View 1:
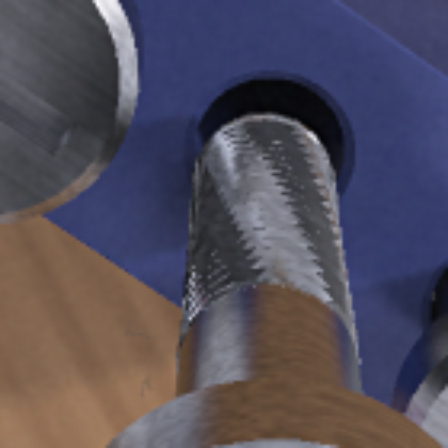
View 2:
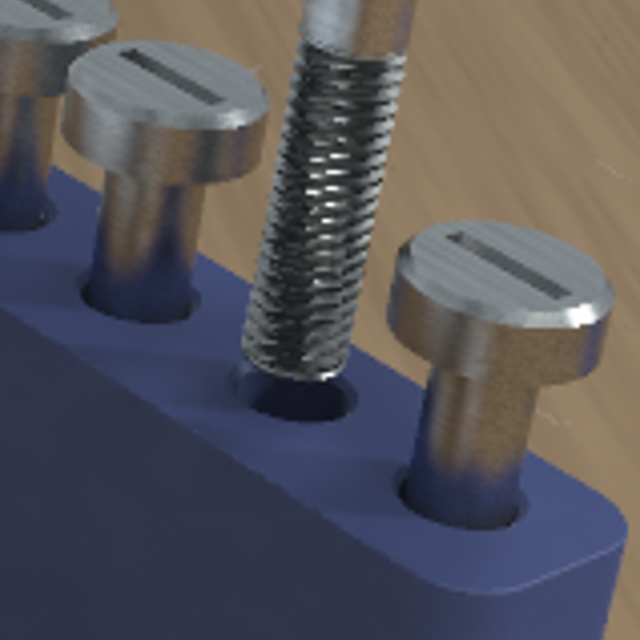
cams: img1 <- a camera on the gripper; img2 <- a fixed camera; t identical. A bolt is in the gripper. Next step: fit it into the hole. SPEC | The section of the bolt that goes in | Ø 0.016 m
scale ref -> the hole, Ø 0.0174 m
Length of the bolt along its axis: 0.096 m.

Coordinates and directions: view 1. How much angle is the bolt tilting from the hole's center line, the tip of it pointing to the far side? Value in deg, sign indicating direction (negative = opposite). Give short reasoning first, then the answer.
Tip at (263, 178)
50 mm back along its center line: (268, 366)
If it were straight, that would be at (263, 379)
The difference has a component of 12.7 px to the near side
At about 10.71 px/mm, that's 12.7 / 10.71 = 1.2 mm
Its rear end leans asin(1.2 / 50) = 1° that way, so its tip points to the far side
Final answer: 1

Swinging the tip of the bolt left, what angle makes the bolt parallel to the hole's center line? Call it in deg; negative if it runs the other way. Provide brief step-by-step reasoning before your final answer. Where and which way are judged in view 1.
Tip at (263, 178)
50 mm back along its center line: (268, 366)
If it were straight, that would be at (263, 379)
The difference has a component of 4.8 px right
At about 11.63 px/mm, that's 4.8 / 11.63 = 0.4 mm
Its rear end leans asin(0.4 / 50) = 0° that way
Final answer: 0

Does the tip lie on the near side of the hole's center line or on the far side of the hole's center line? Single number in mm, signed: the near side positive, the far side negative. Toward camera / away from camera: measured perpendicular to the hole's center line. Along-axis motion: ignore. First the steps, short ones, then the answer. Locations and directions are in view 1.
View 1: tip at (263, 178), hole at (269, 153)
View 2: tip at (292, 359), hole at (292, 389)
Let g be the gap along the axis, d the offset away from view 1's camera, and s the offset to the right in view 1
s ≈ -0.7 mm
In view 1 it looks 2.8 mm out along the axis: 0.33 g + 0.94 d = 2.8
In view 2 it looks 4.3 mm out along the axis: 0.89 g - 0.46 d - 0.04 s = 4.3
Solving: g = 5.4 mm, d = 1.1 mm
Final answer: -1.1

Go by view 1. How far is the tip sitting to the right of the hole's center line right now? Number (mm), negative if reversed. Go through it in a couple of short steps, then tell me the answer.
Tip at (263, 178), hole at (269, 153)
Gap along the axis ≈ 5.3 mm
Pushed straight in, it lands at (263, 162)
Its miss has a component of 6.0 px left
Scale that way ≈ 8.7 px/mm
Offset = 6.0 / 8.7 = 0.7 mm
Final answer: -0.7
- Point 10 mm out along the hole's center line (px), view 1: (269, 183)
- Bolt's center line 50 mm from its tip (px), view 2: (353, 40)
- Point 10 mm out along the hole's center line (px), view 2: (303, 329)
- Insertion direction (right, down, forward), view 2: [-0.17, 0.88, 0.44]
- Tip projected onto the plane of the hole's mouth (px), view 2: (286, 391)
